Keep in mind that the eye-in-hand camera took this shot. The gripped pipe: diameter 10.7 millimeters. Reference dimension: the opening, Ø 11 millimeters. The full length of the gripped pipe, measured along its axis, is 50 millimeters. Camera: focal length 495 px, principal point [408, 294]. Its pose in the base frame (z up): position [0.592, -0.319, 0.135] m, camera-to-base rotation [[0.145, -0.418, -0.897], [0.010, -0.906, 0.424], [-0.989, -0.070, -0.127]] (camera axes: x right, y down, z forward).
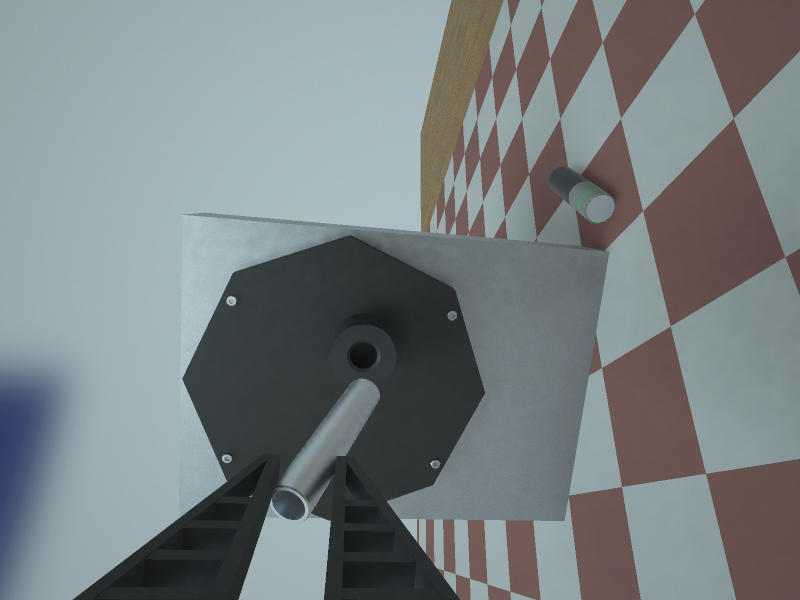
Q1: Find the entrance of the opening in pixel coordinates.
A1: [363, 356]
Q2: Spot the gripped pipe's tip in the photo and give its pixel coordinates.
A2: [364, 393]
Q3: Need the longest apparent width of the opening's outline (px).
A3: 28
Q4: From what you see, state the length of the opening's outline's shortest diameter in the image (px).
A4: 26
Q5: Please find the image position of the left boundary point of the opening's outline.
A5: [349, 357]
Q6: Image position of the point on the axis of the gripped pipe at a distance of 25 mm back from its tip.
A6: [332, 440]
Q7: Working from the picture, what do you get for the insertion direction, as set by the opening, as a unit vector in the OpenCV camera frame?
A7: [-0.11, -0.19, 0.98]
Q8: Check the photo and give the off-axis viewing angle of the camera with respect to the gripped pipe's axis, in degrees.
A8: 37
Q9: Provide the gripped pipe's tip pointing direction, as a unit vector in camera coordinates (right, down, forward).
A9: [0.27, -0.33, 0.90]
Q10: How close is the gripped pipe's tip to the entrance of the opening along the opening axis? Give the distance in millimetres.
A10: 39 mm
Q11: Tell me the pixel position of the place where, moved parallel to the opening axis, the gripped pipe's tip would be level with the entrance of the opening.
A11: [361, 355]
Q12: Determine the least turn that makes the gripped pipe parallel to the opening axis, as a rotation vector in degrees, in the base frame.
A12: [12, 17, 11]
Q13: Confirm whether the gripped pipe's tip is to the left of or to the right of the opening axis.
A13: left
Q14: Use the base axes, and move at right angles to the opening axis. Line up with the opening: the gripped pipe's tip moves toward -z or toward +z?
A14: -z
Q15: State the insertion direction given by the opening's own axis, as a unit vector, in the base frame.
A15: [-0.81, 0.58, 0.00]
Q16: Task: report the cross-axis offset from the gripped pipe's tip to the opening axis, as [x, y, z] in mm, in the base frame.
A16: [-0.2, -0.2, -0.8]
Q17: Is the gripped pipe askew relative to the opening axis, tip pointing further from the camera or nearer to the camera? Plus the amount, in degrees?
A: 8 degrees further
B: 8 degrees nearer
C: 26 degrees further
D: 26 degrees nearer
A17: B
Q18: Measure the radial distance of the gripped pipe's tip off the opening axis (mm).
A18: 1
